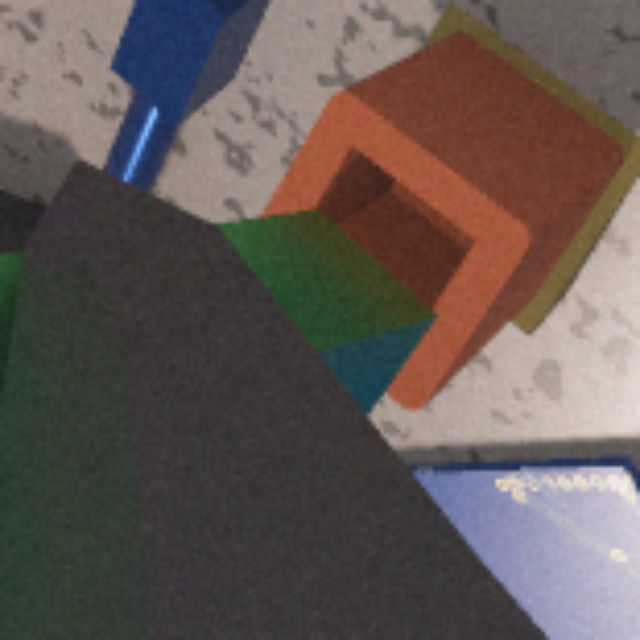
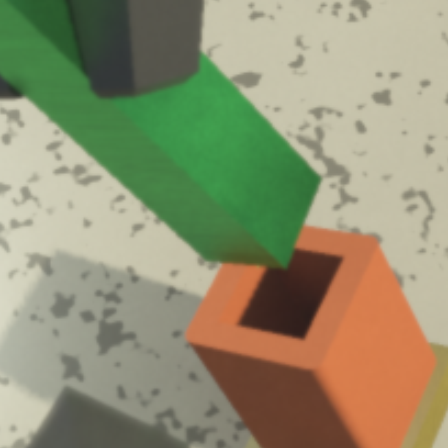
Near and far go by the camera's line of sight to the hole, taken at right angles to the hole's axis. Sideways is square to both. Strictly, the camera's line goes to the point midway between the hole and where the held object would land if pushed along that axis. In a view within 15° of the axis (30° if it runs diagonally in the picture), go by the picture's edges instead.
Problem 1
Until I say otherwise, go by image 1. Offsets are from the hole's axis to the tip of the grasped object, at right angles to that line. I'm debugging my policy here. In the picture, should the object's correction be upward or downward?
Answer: Upward
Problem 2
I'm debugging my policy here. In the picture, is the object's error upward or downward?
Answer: Downward
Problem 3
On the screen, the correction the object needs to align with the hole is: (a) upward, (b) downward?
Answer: (a) upward
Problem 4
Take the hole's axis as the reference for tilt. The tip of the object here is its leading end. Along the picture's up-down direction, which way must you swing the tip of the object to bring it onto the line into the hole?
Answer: Upward
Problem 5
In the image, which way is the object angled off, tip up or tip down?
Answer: Tip down
